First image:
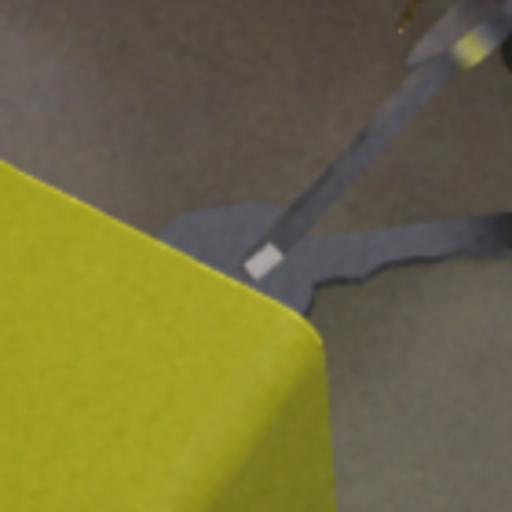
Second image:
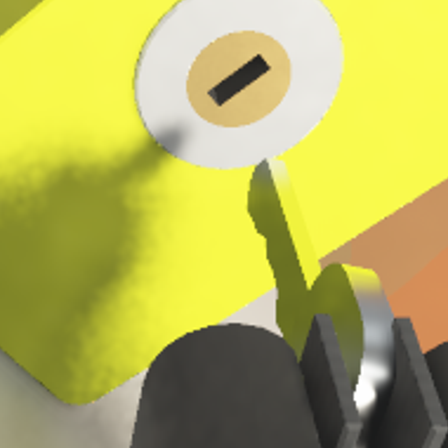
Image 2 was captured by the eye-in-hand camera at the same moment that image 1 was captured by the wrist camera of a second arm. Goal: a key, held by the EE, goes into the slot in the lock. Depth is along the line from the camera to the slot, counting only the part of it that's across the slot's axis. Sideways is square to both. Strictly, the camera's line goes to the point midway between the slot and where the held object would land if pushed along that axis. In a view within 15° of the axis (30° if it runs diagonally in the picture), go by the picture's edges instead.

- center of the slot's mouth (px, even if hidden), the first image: [152, 406]
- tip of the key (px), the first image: [246, 273]
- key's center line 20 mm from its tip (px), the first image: [360, 149]
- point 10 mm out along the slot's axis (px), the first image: [206, 335]
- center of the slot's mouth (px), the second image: [238, 80]
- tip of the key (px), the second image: [260, 176]
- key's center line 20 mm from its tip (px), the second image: [286, 260]
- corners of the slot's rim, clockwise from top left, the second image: [206, 91], [259, 53], [271, 68], [218, 106]
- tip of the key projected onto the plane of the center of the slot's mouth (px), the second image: [237, 90]
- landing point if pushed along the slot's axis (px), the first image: [145, 405]
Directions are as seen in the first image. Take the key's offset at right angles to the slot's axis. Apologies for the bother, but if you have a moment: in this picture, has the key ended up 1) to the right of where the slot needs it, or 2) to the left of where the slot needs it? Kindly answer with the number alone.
2
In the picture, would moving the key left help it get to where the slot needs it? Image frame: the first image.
No
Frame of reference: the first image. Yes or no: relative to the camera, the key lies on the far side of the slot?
Yes
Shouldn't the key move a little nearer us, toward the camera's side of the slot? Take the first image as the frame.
Yes
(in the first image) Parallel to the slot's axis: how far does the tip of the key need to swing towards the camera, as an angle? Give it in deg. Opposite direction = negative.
6
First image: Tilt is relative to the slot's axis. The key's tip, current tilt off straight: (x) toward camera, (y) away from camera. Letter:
y
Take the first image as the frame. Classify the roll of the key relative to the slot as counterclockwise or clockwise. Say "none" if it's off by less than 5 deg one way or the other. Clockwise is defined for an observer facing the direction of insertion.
counterclockwise
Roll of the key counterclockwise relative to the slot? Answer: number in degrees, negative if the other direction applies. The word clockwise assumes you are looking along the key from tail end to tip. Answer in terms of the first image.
36
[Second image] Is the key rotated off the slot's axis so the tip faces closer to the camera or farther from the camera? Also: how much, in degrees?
8 deg farther
